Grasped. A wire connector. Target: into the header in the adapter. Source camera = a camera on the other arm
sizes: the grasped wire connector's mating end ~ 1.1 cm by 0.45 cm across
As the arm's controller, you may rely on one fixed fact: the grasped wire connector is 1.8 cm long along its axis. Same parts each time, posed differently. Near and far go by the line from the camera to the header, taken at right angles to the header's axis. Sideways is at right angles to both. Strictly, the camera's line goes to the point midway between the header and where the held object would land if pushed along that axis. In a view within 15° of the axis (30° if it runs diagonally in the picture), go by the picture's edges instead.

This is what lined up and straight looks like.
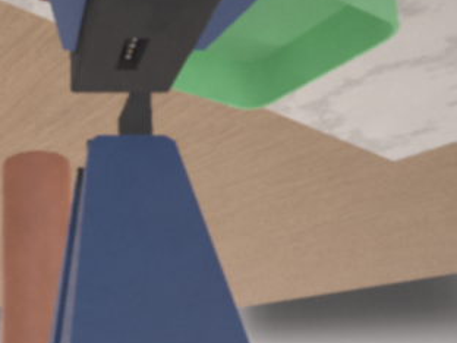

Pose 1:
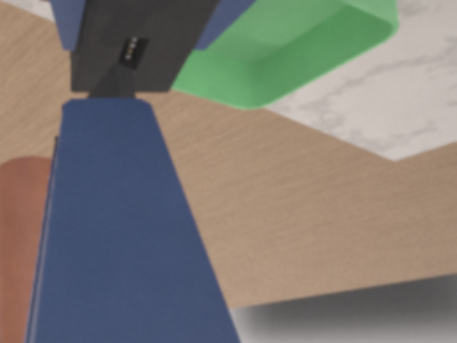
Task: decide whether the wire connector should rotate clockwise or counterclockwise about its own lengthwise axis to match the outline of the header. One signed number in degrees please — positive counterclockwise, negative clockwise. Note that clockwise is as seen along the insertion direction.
25
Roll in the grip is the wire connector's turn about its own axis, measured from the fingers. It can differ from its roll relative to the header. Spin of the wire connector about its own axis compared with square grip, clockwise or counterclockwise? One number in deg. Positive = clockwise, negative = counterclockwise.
25
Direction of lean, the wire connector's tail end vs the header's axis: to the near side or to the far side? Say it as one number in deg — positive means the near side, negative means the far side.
14
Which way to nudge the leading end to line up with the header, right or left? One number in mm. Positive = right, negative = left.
5

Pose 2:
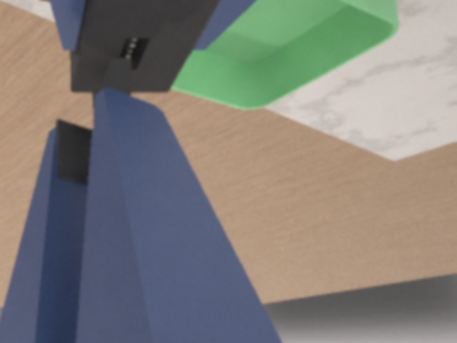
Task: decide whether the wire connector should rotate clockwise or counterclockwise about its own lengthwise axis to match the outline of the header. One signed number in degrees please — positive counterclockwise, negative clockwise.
-1
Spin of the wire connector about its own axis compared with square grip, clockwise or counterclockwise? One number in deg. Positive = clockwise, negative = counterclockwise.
-31
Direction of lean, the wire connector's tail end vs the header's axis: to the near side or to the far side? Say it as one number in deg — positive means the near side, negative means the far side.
-4
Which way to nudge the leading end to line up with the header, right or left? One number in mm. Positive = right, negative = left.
4

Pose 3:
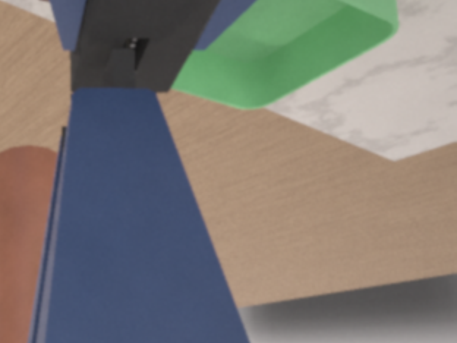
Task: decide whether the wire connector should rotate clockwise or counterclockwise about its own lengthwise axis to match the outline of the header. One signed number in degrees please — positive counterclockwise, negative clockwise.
1
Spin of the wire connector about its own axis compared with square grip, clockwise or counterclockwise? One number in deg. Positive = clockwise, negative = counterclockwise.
0
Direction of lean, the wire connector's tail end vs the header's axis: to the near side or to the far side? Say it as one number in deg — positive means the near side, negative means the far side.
-2
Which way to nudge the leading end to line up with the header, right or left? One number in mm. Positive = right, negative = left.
3

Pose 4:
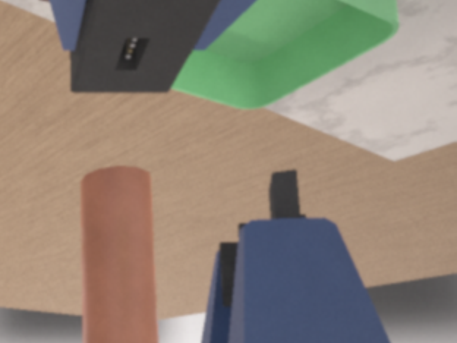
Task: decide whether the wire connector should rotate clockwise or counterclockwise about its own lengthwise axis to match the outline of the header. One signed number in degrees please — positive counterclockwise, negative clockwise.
-22
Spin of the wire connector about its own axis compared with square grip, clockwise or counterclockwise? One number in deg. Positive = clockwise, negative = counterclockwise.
-16
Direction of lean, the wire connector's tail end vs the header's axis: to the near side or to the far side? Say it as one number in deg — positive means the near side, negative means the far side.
0
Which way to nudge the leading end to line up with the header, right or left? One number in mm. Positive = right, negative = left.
-28

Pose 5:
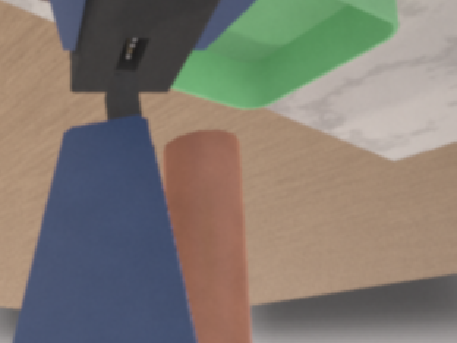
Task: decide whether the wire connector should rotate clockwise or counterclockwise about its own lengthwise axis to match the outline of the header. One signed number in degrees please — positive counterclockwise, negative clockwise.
-1
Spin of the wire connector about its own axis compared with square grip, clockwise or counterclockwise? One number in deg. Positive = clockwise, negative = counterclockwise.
20
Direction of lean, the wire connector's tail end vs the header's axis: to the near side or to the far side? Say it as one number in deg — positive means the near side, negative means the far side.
-7
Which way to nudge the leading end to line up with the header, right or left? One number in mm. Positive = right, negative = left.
3

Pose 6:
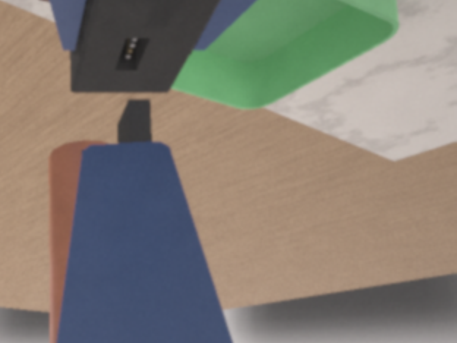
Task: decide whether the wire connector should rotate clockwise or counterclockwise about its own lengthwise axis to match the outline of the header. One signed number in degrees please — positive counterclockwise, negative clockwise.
0
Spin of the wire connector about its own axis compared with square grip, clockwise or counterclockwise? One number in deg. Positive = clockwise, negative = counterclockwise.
6
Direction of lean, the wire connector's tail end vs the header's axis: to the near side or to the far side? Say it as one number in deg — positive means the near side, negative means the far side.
0
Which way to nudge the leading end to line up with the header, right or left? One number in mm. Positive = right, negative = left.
0

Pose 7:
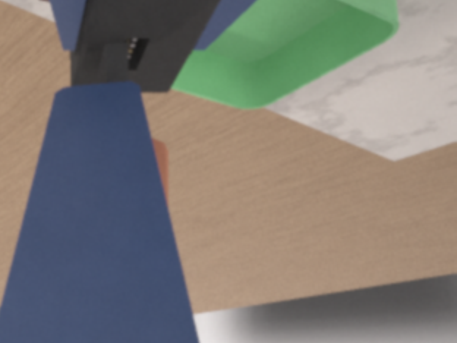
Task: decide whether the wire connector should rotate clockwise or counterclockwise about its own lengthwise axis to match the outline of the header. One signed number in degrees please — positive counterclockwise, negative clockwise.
-1
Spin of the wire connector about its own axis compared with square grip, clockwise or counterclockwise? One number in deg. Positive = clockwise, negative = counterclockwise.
11
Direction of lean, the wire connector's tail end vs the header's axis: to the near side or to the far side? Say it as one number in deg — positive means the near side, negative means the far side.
-1
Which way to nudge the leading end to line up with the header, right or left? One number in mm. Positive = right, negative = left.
4
